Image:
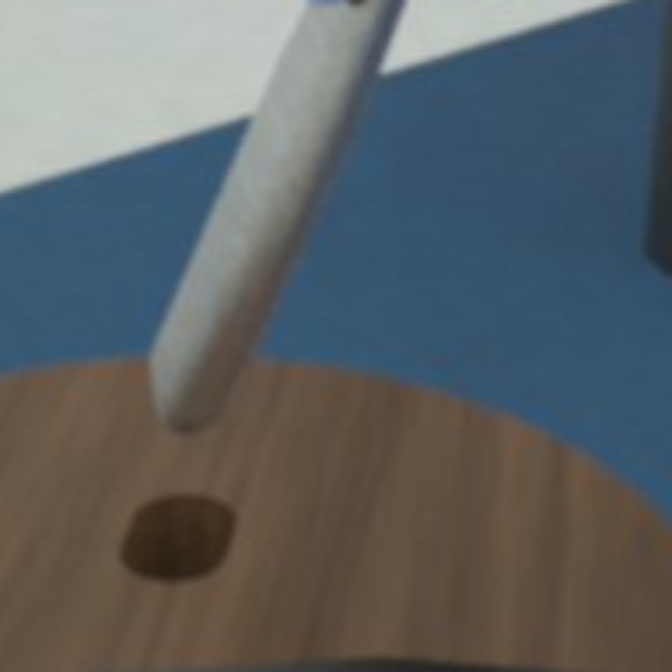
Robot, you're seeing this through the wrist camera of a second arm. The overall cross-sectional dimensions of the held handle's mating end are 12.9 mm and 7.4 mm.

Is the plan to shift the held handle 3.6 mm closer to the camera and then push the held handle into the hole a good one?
Not yet. Swing the held handle's top 20° left and 8° farther from the camera, pivoting on its leading end. Turn it 27° clockwise, as seen from its top. Then make that move, and guide it straight in.
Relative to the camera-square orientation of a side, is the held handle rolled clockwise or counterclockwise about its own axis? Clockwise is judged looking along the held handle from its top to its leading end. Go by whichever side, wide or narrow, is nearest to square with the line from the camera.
counterclockwise
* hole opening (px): x=178, y=536
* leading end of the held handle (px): x=176, y=411
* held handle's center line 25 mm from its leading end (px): x=256, y=231
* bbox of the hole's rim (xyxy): [120, 493, 236, 582]
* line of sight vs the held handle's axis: 54°
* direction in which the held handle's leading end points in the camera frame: [-0.37, 0.78, 0.51]
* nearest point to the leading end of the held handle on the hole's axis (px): x=176, y=428
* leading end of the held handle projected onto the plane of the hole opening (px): x=178, y=518
